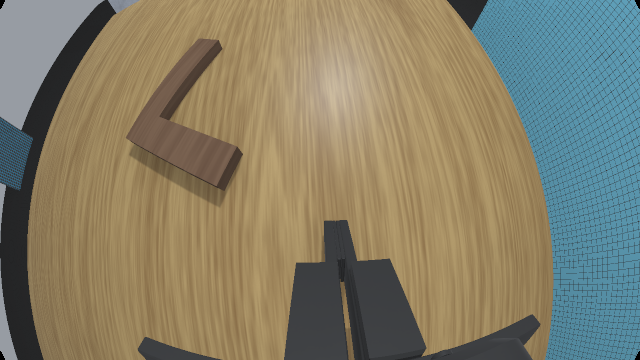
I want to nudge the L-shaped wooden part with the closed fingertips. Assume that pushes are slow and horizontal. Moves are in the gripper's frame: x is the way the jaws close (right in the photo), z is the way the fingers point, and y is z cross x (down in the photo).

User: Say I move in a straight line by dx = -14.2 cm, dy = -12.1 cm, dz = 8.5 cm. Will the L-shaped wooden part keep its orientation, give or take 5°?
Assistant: No
